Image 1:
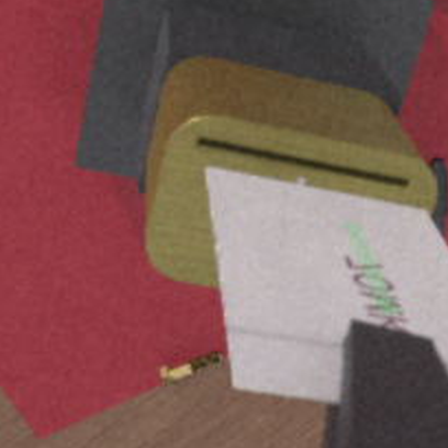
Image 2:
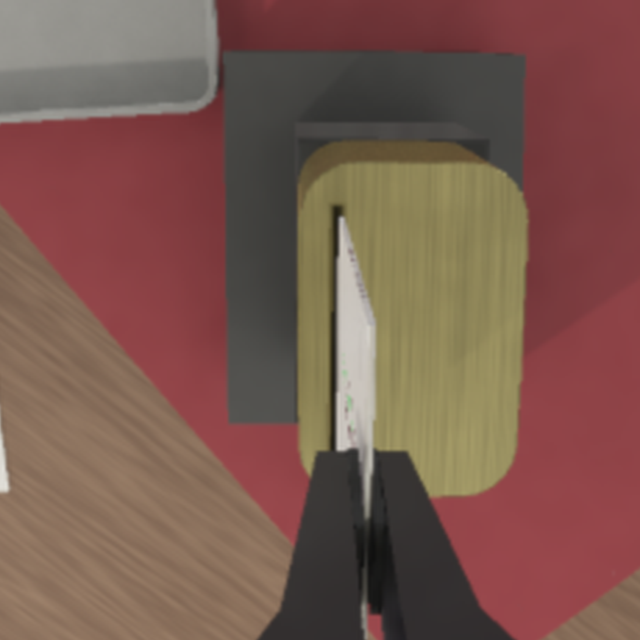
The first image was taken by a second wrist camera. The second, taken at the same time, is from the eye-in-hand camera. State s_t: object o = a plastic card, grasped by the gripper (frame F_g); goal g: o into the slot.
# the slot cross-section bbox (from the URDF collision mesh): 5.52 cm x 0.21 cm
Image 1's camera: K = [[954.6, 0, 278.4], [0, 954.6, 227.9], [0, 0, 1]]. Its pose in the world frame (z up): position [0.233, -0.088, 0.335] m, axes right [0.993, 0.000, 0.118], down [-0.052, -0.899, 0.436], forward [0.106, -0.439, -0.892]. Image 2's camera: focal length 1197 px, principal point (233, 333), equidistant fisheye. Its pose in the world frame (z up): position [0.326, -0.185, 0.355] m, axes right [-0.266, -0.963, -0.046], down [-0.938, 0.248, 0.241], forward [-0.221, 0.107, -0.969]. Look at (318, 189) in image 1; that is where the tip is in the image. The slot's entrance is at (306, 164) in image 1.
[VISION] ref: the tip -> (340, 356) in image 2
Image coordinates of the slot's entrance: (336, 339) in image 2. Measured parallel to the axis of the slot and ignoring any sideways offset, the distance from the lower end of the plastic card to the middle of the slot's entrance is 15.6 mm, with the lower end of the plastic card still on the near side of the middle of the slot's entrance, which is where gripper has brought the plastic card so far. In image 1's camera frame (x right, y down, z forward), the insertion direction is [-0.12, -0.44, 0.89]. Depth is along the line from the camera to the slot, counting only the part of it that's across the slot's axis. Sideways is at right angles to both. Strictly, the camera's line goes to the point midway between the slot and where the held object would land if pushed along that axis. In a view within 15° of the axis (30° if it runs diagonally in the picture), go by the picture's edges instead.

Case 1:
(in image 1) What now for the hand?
It's lined up and straight, so push it straight in.
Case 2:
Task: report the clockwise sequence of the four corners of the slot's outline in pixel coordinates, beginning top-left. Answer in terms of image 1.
(200, 138), (409, 181), (406, 188), (198, 146)
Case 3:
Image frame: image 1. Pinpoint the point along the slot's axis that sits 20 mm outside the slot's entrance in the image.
(318, 196)
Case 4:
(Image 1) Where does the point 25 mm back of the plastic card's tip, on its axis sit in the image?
(336, 237)
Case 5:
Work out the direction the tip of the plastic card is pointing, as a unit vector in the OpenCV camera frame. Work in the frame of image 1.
[-0.12, -0.44, 0.89]
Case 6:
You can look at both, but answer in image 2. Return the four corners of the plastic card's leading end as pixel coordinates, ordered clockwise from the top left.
(338, 224), (343, 224), (340, 480), (335, 480)
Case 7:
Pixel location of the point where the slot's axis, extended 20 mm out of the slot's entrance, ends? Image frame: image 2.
(340, 365)
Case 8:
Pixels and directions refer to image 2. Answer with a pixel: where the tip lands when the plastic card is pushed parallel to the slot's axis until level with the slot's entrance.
(337, 336)
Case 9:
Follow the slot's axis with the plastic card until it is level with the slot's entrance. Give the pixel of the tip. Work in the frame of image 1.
(308, 165)
